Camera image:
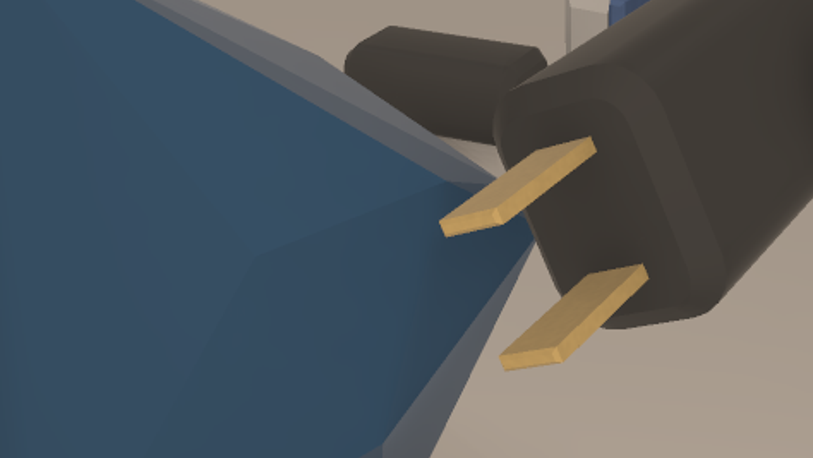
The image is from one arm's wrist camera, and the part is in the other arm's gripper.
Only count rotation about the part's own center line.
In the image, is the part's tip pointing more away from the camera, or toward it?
toward
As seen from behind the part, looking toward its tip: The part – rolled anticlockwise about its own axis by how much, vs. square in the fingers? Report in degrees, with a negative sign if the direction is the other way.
-26
